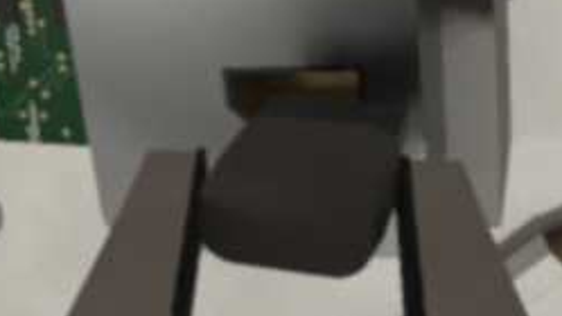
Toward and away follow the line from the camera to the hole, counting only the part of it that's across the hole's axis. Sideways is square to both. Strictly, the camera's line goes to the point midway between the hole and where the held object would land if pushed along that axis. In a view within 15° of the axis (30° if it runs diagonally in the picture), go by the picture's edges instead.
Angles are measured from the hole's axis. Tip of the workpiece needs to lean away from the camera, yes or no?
No

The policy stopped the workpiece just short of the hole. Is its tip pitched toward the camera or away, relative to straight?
Its tip is pitched away from the camera.

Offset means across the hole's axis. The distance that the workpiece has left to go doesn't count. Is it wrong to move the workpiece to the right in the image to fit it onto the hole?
Yes

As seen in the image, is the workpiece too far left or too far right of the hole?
Too far right

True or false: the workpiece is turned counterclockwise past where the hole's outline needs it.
False
